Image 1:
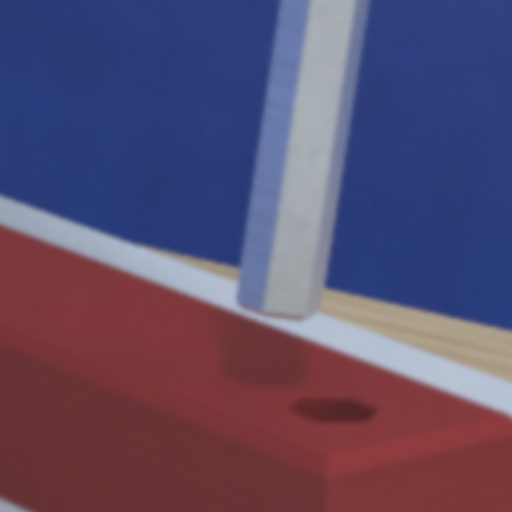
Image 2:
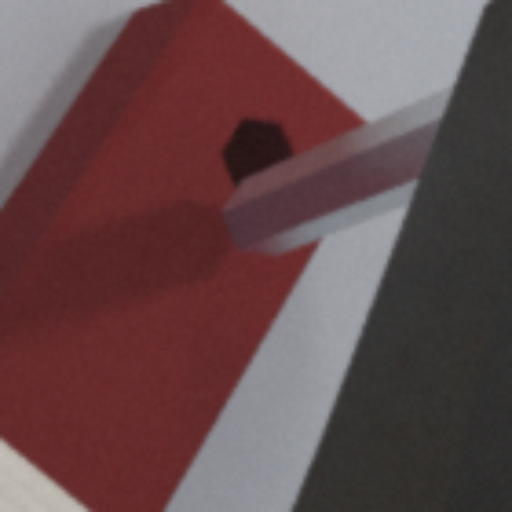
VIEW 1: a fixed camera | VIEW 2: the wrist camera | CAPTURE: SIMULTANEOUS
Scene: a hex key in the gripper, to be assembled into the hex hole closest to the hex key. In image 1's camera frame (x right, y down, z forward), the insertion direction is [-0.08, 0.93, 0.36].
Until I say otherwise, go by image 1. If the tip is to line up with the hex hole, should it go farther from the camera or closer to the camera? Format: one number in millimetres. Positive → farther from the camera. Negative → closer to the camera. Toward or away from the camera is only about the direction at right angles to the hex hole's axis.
-5.1
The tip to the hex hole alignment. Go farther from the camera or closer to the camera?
closer
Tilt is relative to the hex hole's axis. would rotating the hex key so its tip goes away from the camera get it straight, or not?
yes
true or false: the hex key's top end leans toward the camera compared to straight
false
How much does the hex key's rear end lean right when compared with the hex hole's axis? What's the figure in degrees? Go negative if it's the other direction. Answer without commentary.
+5
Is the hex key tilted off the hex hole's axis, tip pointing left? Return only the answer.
yes
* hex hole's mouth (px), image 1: (332, 407)
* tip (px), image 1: (277, 312)
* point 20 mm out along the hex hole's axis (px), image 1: (348, 168)
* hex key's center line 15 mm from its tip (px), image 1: (304, 132)
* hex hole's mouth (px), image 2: (260, 158)
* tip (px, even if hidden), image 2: (257, 218)
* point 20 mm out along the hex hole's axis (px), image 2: (379, 132)
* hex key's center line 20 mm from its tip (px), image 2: (355, 177)
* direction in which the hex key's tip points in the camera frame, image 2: [-0.52, 0.32, 0.79]
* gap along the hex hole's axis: 6.3 mm
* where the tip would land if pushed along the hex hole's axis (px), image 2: (221, 224)
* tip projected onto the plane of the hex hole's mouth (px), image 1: (272, 385)
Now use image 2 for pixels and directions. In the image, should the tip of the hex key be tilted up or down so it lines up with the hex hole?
up
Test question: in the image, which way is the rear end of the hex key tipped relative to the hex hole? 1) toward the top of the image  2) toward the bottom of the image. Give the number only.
1
